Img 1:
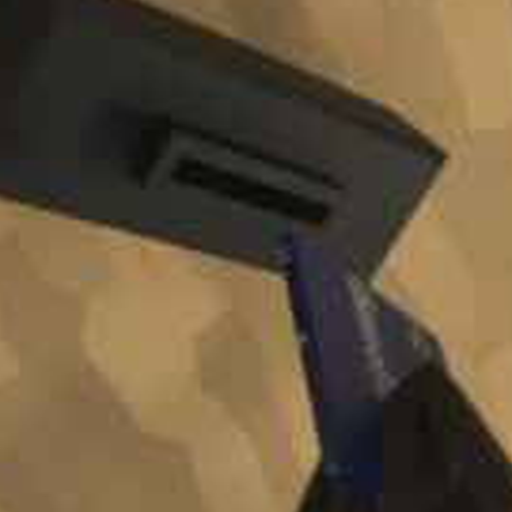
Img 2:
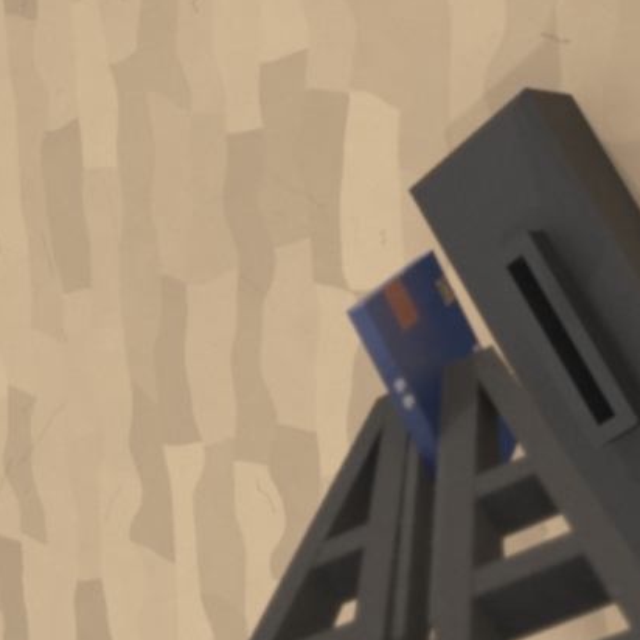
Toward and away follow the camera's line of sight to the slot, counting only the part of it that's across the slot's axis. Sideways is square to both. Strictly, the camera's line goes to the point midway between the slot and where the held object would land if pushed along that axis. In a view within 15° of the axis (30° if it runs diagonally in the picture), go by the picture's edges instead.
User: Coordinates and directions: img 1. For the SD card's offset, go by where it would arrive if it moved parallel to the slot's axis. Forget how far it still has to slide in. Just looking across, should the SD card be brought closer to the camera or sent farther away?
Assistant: closer
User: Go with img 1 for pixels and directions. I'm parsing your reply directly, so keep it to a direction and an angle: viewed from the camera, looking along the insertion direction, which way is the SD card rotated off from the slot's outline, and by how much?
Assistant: clockwise 10.1°
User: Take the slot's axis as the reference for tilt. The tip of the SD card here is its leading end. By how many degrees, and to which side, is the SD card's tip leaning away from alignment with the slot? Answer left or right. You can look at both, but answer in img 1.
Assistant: 19.6 degrees, right
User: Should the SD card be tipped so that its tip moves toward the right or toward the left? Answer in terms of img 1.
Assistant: Its tip should move toward the left.
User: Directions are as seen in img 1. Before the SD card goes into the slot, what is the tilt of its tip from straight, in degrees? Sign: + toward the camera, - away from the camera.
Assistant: -12.0°
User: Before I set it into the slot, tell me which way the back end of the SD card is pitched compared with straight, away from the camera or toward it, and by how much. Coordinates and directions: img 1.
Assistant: Toward the camera by 12.0°
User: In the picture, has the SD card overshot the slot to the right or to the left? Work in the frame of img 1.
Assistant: It has overshot to the right.
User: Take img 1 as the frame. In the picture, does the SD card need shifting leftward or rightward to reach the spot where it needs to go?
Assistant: It needs shifting leftward.
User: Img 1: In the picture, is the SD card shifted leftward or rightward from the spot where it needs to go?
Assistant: It's shifted rightward.
